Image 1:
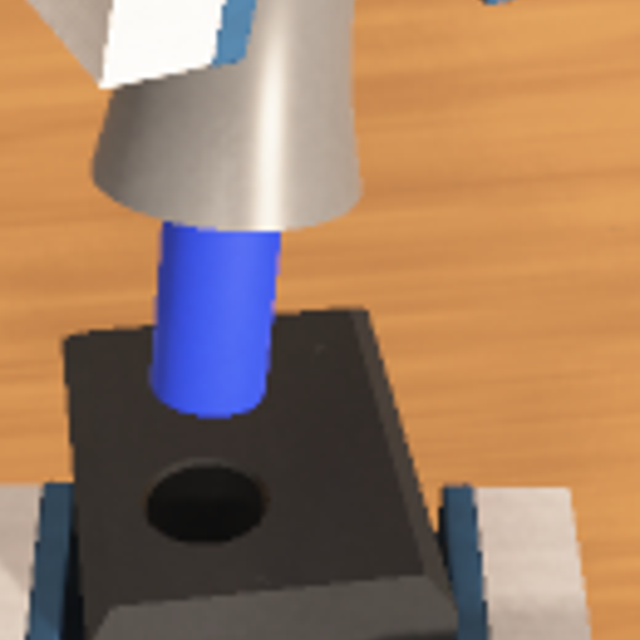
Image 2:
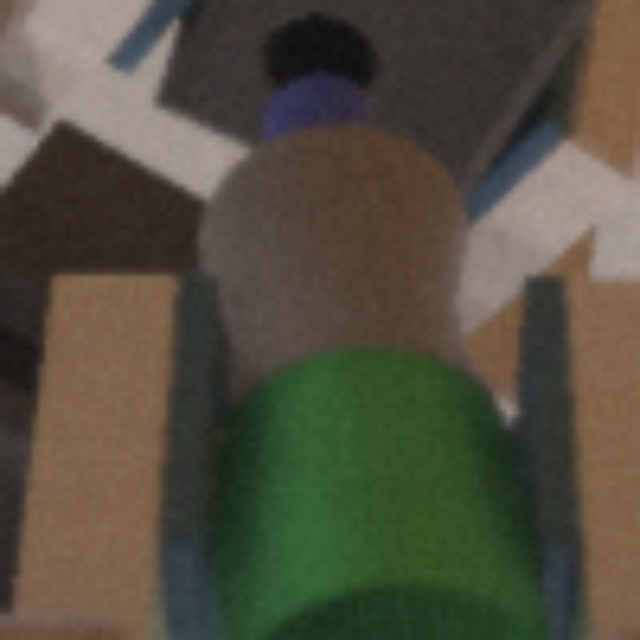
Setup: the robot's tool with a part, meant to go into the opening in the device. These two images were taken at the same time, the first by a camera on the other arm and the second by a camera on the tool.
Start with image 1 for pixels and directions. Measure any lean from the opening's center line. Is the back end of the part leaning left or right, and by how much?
Right, 6.4°
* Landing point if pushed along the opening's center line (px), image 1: [211, 484]
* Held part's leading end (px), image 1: [207, 389]
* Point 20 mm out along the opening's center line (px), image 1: [195, 254]
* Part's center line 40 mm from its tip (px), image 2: [366, 500]
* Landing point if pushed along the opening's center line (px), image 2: [334, 51]
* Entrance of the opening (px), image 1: [205, 499]
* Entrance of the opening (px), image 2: [318, 63]
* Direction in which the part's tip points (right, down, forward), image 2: [-0.06, -0.50, 0.86]

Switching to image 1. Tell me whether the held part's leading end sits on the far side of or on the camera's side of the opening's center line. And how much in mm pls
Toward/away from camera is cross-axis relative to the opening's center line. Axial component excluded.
Far side, 1.5 mm

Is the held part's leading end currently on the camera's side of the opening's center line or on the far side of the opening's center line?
Far side
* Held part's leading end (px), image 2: [319, 121]
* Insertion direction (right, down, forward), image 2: [0.13, -0.58, 0.80]

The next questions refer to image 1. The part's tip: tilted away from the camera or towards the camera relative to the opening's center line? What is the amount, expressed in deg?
Towards, 10.8°
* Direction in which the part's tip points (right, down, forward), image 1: [-0.08, 0.89, 0.45]

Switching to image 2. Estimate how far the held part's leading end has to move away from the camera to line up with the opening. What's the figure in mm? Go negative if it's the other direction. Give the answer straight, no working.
1.3

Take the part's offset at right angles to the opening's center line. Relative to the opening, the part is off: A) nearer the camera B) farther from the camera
A

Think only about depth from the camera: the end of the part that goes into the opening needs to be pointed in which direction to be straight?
Toward the camera
